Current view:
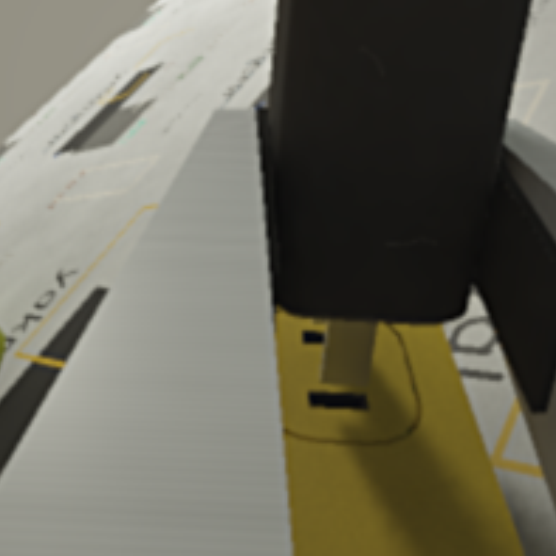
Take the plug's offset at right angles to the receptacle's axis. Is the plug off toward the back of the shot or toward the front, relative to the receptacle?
Toward the back
